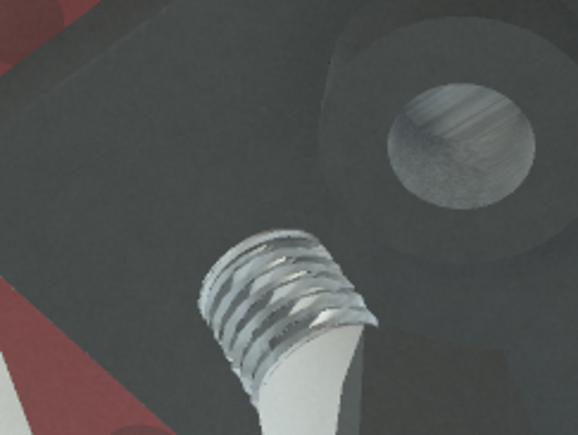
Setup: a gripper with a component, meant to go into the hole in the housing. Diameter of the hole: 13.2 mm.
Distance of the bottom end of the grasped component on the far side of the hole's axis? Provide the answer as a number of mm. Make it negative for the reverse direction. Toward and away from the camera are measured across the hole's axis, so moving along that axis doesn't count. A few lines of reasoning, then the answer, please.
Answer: Leading end at [260, 277], hole at [461, 148]
Gap along the axis ≈ 14.7 mm
Pushed straight in, it lands at [282, 180]
Its miss has a component of 55.9 px further from the camera
Scale that way ≈ 9.24 px/mm
Offset = 55.9 / 9.24 = 6.0 mm
Answer: +6.0
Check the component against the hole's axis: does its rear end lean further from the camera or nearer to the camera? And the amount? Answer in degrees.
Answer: Further, 9°
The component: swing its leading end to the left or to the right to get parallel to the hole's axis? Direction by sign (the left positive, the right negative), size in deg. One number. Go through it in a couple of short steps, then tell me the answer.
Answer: Leading end at [260, 277]
10 mm back along its center line: [315, 361]
If it were straight, that would be at [243, 355]
The difference has a component of 70.8 px to the right
At about 12.71 px/mm, that's 70.8 / 12.71 = 5.6 mm
Its rear end leans asin(5.6 / 10) = 34° that way, so its leading end points to the left
Answer: -34
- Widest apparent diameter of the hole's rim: 147 px
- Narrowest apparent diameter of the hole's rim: 124 px
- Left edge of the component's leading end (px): [197, 297]
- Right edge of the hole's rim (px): [533, 158]
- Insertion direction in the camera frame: [0.07, -0.62, 0.78]
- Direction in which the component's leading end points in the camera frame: [-0.48, -0.68, 0.55]
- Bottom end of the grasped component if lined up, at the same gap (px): [457, 244]
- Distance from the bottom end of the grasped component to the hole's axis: 16.8 mm
